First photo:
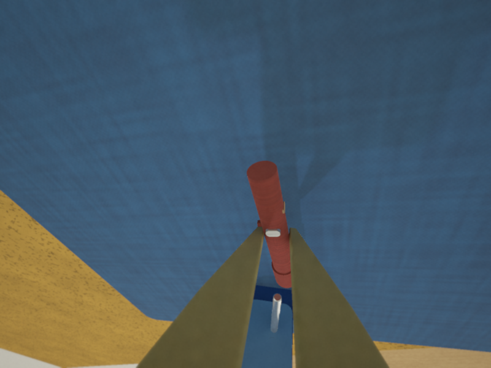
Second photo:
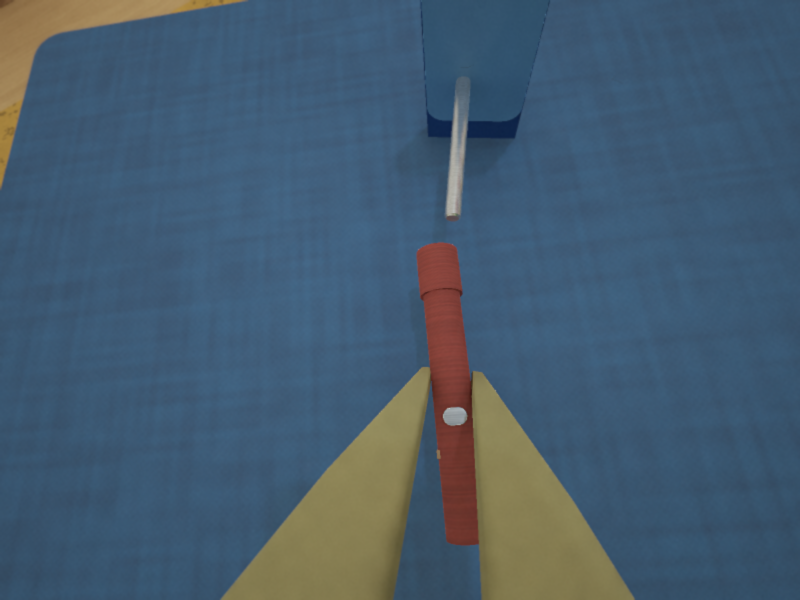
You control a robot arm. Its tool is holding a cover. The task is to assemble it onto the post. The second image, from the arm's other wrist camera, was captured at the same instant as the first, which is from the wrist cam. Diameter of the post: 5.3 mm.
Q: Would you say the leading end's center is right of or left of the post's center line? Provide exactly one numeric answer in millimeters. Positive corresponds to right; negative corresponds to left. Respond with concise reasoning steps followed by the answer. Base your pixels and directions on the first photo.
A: Leading end at (286, 276), post at (277, 297)
Gap along the axis ≈ 7.7 mm
Pushed straight on, it lands at (285, 282)
Its miss has a component of 6.4 px right
Scale that way ≈ 1.64 px/mm
Offset = 6.4 / 1.64 = 3.9 mm
Final answer: 3.9

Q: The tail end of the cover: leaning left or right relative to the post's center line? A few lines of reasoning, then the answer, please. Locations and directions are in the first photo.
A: Leading end at (286, 276)
50 mm back along its center line: (275, 227)
If it were straight, that would be at (294, 225)
The difference has a component of 18.8 px left
At about 2.12 px/mm, that's 18.8 / 2.12 = 8.9 mm
Its tail end leans asin(8.9 / 50) = 10° that way, so its leading end points right
Final answer: left

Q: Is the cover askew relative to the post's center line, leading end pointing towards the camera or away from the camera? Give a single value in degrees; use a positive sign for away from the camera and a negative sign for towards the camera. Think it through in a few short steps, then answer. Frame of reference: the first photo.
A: Leading end at (286, 276)
50 mm back along its center line: (275, 227)
If it were straight, that would be at (294, 225)
The difference has a component of 4.2 px towards the camera
At about 1.63 px/mm, that's 4.2 / 1.63 = 2.6 mm
Its tail end leans asin(2.6 / 50) = 3° that way, so its leading end points away from the camera
Final answer: 3

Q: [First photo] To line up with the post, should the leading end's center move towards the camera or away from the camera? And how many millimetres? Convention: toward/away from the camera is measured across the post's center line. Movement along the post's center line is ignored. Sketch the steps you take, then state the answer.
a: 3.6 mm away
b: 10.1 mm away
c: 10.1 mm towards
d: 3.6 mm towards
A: The first photo: leading end at (286, 276), post at (277, 297)
The second photo: leading end at (436, 251), post at (452, 218)
Let g be the gap along the axis, d the offset away from the first photo's camera, and s the offset to the right in the first photo
s ≈ 3.9 mm
In the first photo it looks 12.2 mm out along the axis: 0.41 g + 0.91 d - 0.03 s = 12.2
In the second photo it looks 11.4 mm out along the axis: 0.88 g + 0.47 d - 0.03 s = 11.4
Solving: g = 7.7 mm, d = 10.1 mm
Final answer: c
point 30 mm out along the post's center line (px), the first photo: (280, 272)
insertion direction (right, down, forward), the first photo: [0.04, 0.75, 0.66]
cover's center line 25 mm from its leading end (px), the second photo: (444, 322)
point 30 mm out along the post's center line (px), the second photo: (445, 307)
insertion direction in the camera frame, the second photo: [0.11, -0.96, 0.27]
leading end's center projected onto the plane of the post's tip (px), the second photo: (438, 231)

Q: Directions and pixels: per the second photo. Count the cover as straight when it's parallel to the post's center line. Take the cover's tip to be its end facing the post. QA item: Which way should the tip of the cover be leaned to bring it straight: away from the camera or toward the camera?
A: The tip should be leaned 3° toward the camera.

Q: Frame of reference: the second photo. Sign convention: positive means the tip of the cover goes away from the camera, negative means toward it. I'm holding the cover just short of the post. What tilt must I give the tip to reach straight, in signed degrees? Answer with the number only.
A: -3
